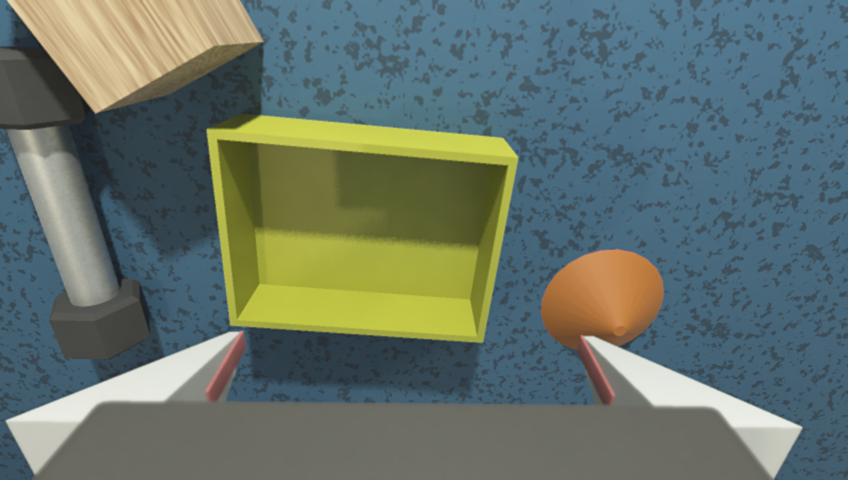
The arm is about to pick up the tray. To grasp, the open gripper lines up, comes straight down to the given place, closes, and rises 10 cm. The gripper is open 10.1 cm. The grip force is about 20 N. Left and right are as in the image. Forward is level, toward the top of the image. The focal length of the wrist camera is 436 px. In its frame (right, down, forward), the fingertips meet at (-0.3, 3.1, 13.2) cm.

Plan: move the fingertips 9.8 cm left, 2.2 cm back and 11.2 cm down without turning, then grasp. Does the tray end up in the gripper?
Yes

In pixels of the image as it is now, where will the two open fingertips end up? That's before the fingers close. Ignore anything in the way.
(145, 242) and (329, 245)

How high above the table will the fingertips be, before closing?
2.2 cm

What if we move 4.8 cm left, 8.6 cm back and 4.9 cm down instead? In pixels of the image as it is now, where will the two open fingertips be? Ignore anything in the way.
(213, 416) and (420, 418)

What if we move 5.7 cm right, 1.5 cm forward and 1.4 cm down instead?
(432, 270) and (747, 275)

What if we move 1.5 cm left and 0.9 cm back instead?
(200, 363) and (525, 367)

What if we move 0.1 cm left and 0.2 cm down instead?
(243, 334) and (571, 338)
